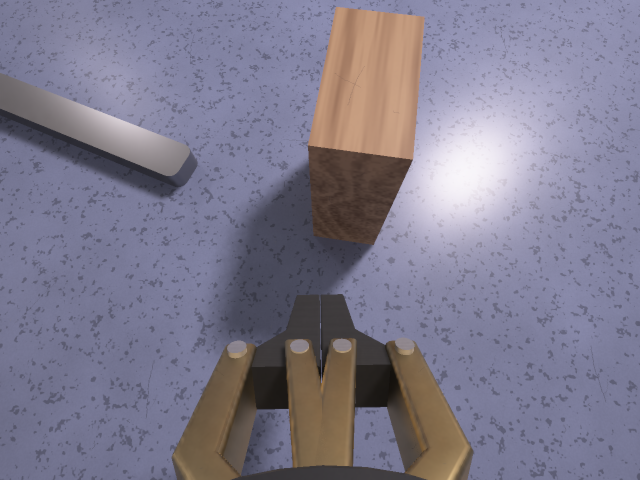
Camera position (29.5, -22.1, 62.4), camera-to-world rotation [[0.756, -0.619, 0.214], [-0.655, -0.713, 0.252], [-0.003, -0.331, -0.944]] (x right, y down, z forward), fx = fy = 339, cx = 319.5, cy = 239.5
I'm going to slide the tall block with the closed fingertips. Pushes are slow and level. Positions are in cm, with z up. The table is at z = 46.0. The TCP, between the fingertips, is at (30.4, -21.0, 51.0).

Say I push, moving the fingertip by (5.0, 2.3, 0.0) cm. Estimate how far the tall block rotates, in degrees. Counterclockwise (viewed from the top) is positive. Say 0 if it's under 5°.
13

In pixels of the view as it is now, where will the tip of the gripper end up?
(378, 177)

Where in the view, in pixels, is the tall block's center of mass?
(358, 147)

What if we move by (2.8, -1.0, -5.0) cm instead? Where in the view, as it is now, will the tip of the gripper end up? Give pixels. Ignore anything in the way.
(378, 303)

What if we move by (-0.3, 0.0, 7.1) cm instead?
(299, 259)

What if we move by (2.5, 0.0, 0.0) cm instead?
(375, 263)

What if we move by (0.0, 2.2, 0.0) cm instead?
(278, 263)

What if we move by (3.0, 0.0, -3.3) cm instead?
(372, 276)

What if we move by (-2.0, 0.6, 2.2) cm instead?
(249, 335)

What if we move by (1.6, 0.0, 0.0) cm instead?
(356, 280)
